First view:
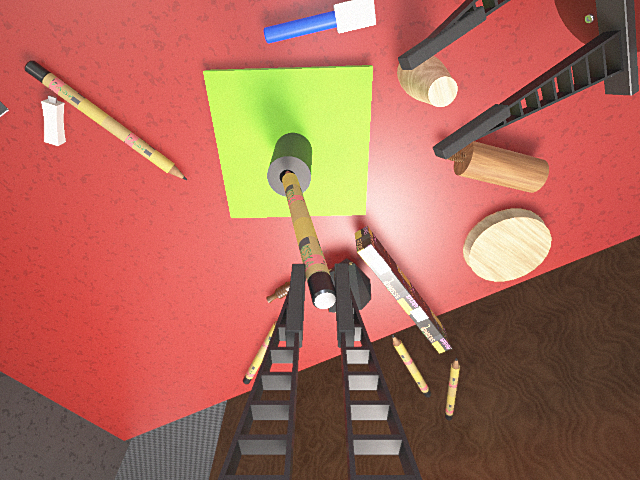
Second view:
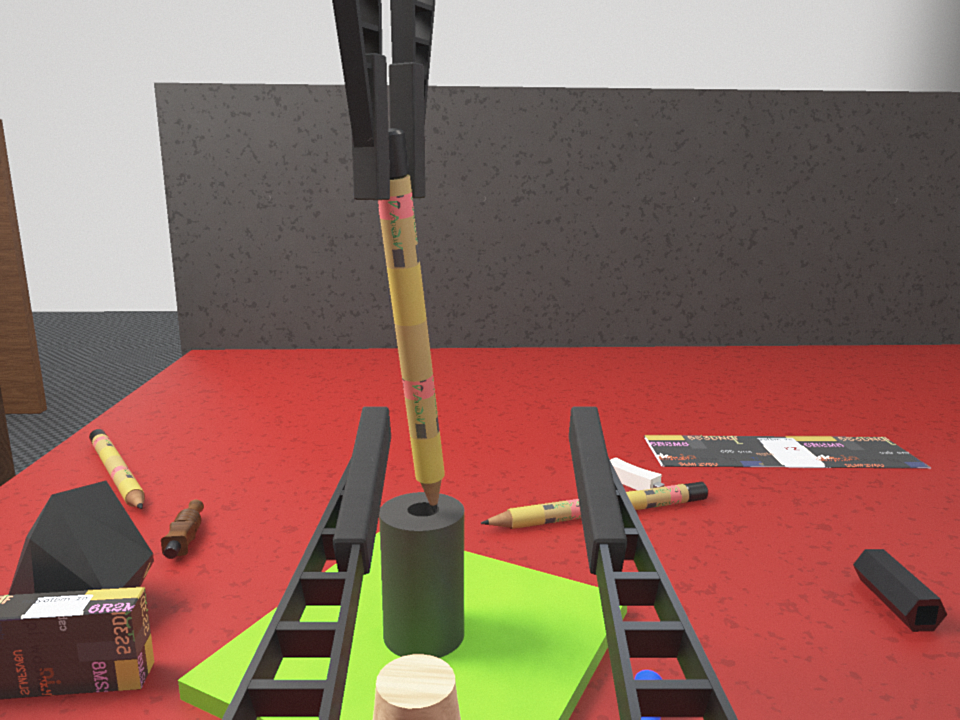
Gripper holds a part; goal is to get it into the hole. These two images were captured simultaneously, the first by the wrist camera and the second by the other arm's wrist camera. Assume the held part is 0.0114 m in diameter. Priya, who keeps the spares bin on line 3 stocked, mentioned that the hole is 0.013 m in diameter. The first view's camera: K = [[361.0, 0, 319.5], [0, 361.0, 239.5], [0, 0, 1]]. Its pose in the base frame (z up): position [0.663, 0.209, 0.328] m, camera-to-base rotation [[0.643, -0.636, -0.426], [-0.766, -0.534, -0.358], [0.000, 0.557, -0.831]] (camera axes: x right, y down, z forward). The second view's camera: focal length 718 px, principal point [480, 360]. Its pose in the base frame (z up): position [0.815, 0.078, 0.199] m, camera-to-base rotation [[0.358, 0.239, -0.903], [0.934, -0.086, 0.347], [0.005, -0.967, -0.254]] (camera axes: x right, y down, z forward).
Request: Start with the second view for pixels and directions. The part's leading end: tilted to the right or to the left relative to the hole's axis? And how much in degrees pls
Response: right, 6°

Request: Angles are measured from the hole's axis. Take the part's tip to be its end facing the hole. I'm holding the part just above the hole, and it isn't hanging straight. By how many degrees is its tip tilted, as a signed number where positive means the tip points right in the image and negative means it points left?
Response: 6°

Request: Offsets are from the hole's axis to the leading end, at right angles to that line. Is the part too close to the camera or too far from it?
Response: Too close

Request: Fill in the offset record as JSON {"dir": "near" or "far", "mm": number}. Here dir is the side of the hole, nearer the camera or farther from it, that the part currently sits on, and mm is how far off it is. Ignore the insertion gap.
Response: {"dir": "near", "mm": 3.0}

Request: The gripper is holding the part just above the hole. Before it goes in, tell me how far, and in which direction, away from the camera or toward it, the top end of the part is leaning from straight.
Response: 9 degrees, toward the camera

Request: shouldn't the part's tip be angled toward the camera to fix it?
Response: yes

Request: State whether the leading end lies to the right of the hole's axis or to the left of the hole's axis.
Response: right

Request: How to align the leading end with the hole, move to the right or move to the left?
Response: left
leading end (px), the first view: [287, 170]
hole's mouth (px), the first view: [287, 177]
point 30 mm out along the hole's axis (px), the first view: [284, 194]
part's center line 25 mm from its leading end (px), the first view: [291, 184]
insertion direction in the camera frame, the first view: [0.00, -0.56, 0.83]
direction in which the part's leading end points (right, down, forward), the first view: [-0.19, -0.54, 0.82]
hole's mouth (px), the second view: [423, 509]
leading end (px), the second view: [434, 511]
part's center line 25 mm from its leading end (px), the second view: [428, 458]
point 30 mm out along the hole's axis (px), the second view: [422, 440]
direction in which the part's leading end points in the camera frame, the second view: [0.08, 0.91, 0.41]
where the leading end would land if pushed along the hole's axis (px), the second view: [434, 512]
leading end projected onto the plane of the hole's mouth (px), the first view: [287, 170]

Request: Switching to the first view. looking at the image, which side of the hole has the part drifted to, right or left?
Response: left

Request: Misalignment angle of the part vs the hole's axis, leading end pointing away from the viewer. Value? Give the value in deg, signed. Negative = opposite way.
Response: 3
